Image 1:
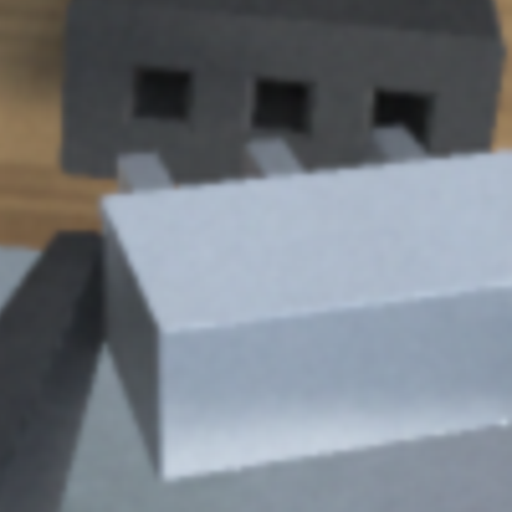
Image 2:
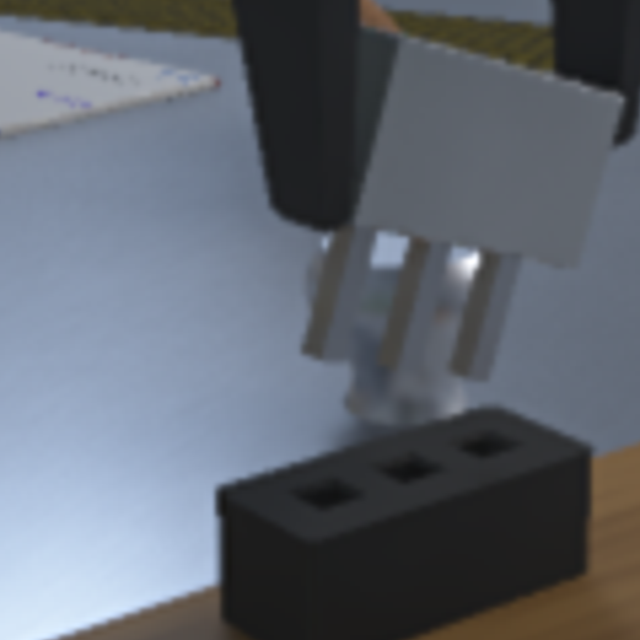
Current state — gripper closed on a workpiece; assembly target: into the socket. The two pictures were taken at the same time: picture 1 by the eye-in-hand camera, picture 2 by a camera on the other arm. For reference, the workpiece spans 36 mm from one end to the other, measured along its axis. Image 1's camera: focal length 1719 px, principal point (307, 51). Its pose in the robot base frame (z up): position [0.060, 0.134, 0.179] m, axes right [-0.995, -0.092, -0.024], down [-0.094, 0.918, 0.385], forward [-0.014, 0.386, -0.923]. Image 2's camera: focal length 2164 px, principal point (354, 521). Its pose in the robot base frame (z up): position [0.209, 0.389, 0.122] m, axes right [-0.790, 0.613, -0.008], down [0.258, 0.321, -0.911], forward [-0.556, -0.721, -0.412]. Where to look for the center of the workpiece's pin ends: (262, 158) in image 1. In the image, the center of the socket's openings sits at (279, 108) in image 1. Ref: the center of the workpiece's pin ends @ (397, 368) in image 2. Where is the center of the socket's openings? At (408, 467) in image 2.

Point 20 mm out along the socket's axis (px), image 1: (270, 202)
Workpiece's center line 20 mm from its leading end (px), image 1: (331, 263)
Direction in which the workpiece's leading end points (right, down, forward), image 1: [-0.31, -0.38, 0.87]
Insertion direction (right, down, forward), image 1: [0.02, -0.39, 0.92]
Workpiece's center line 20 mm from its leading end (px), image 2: (441, 199)
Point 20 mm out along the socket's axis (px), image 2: (408, 307)
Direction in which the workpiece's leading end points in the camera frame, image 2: [-0.25, 0.95, 0.20]
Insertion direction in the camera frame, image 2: [0.01, 0.91, 0.41]
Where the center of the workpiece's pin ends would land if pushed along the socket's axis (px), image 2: (397, 468)
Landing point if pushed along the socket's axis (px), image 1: (268, 102)

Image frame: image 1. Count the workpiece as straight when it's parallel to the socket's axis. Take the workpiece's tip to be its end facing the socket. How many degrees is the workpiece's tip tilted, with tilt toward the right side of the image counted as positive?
-19°

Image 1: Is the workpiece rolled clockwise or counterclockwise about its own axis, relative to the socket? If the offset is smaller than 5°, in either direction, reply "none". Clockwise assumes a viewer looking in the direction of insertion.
none

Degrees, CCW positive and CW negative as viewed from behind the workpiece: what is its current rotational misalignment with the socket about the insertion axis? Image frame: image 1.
3°

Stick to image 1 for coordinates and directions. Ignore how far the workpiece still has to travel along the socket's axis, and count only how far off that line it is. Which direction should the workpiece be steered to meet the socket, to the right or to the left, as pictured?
It should be steered to the right.

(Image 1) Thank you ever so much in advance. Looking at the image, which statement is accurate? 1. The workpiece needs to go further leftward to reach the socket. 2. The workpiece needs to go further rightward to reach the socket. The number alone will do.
2

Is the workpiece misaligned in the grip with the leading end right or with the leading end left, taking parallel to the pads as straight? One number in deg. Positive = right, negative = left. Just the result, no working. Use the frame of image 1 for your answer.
-21

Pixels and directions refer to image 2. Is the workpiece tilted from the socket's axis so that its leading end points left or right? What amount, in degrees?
14° left

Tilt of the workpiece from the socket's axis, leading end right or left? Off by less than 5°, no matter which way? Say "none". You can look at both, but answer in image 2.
Left

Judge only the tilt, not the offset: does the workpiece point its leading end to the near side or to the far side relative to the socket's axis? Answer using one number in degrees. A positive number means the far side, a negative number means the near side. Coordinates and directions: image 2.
-13

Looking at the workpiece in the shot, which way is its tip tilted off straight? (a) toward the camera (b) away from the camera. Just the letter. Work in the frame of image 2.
a
